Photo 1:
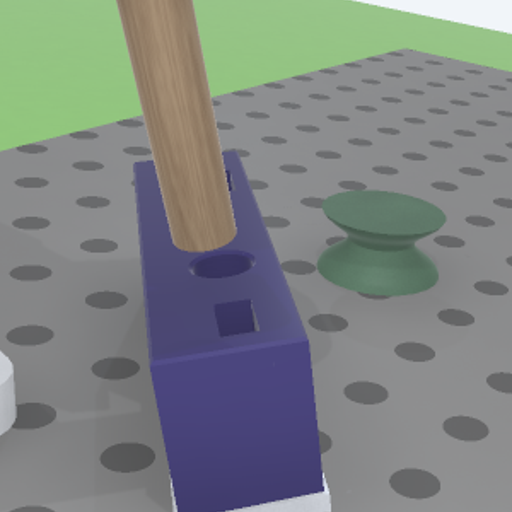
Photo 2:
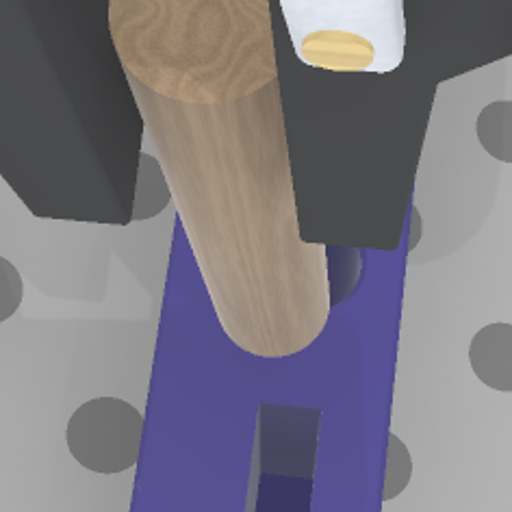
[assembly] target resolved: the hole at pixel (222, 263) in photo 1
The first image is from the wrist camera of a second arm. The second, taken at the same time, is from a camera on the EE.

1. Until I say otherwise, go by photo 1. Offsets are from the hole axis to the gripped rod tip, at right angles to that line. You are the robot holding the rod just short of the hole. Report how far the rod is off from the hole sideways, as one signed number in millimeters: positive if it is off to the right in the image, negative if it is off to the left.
-3.4 mm

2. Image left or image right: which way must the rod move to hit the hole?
Image right

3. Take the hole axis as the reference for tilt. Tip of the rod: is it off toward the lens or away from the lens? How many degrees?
Away from the lens, 7°

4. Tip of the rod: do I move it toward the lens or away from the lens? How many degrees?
Toward the lens, 7°

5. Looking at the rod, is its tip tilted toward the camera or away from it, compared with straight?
away

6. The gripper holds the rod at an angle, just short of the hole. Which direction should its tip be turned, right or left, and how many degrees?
Left, 3 degrees

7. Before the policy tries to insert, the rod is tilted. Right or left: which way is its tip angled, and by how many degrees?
Right, 3 degrees

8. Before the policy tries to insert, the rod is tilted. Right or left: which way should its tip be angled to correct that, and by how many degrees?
Left, 3 degrees

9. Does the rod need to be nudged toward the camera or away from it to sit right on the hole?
Away from it
